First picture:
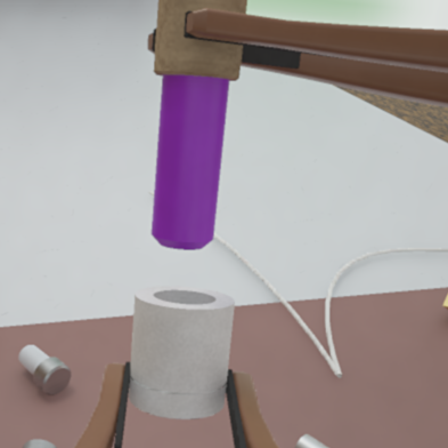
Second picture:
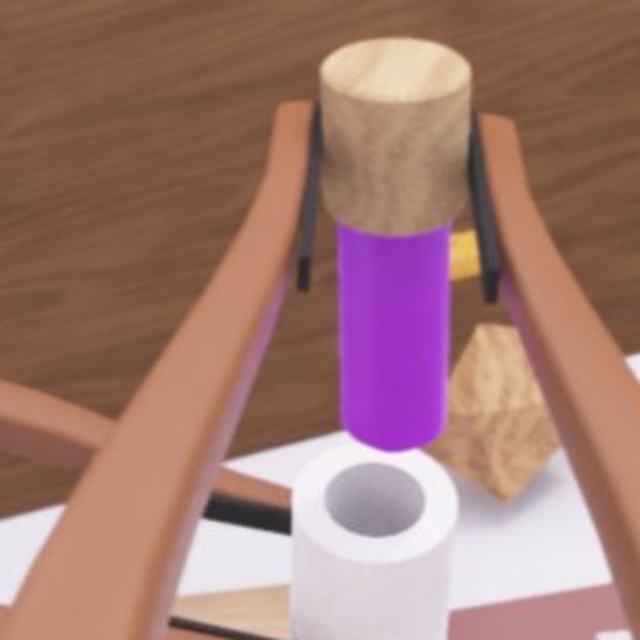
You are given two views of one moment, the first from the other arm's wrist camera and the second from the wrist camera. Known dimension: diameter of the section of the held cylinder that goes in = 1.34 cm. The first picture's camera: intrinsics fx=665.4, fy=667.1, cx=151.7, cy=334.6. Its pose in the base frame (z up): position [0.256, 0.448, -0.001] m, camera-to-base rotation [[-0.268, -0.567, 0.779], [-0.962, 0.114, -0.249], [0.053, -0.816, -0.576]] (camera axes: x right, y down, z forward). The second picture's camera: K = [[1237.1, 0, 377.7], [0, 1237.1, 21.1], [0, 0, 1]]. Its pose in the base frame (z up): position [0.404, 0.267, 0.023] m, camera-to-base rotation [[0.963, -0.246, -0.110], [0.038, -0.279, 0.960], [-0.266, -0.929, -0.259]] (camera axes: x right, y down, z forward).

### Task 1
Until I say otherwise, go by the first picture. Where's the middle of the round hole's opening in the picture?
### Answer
[184, 296]

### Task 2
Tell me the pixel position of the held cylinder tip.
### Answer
[181, 245]

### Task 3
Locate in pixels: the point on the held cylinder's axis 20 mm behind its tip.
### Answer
[189, 148]

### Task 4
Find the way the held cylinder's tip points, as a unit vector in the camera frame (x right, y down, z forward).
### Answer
[-0.07, 0.95, 0.32]

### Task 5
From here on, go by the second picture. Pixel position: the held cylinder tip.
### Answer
[393, 428]

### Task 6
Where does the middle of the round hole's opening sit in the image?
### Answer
[375, 498]

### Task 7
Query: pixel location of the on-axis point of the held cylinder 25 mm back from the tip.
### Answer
[394, 261]

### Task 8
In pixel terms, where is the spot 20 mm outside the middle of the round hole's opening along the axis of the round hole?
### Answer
[381, 373]

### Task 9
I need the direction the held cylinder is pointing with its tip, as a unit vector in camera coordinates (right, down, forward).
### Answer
[0.00, 0.93, 0.37]

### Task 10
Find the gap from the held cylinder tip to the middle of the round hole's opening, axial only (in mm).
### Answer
10.8

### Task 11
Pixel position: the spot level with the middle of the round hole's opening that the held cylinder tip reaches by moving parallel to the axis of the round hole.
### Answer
[389, 493]

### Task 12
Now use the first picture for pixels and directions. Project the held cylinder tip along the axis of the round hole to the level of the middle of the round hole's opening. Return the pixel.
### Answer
[177, 294]

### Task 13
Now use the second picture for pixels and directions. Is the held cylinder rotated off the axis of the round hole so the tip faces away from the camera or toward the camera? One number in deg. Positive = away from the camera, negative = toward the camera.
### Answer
0

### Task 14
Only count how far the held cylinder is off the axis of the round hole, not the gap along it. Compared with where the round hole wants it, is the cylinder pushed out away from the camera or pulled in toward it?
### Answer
Pushed out

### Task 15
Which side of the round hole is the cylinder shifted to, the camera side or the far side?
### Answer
The far side, 1.0 mm.

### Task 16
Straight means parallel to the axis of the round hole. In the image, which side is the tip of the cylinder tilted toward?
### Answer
Right

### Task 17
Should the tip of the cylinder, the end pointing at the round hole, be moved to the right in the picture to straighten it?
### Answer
No

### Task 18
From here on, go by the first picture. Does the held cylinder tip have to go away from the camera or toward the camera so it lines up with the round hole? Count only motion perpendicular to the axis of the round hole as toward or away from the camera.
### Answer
toward

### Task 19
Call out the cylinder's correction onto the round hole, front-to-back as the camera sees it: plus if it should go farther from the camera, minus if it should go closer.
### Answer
-1.5 mm

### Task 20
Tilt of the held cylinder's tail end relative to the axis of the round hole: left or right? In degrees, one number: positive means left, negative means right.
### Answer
-1

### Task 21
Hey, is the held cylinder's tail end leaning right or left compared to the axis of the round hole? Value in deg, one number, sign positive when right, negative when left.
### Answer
1
